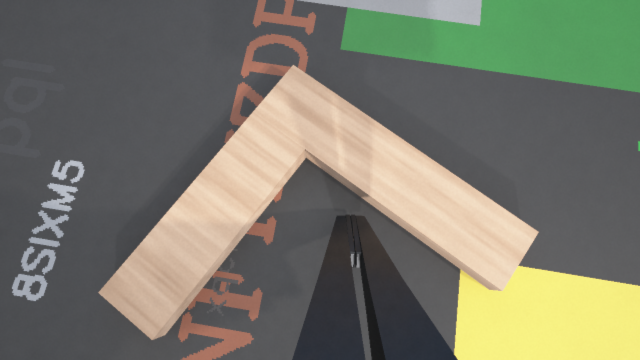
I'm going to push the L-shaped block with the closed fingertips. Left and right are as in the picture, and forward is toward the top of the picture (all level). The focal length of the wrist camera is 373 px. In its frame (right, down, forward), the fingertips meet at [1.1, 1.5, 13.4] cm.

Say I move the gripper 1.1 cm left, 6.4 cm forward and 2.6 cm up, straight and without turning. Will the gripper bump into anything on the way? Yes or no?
Yes
